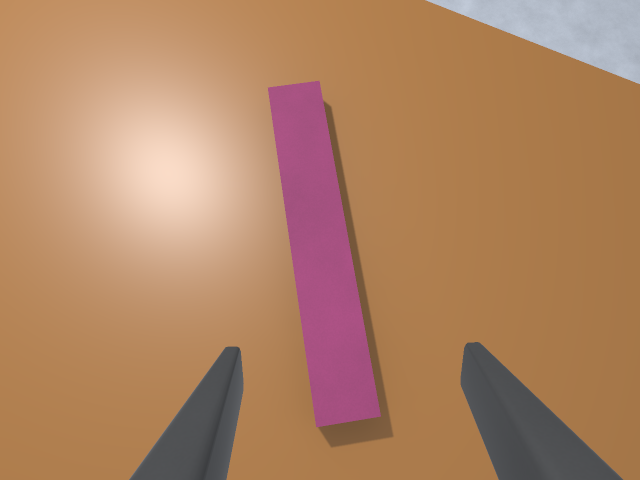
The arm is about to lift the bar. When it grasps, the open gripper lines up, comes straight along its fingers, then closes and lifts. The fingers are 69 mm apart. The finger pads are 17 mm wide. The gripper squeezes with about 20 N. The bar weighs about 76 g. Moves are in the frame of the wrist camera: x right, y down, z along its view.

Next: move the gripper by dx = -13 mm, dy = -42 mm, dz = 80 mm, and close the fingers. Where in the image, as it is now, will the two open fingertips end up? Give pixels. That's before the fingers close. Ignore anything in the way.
(242, 235) and (384, 233)

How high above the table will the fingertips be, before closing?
26 mm

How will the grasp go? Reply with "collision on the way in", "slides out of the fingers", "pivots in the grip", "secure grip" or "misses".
misses

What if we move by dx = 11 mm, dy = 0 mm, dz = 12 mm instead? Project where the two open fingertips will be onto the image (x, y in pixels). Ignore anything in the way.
(279, 359) and (482, 355)

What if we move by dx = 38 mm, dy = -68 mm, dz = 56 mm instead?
(351, 175) and (510, 172)

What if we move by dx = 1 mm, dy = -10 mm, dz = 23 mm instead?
(256, 322) and (447, 318)

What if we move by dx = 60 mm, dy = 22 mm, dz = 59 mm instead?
(401, 381) and (558, 378)

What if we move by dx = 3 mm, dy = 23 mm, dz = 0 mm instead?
(250, 441) and (470, 436)
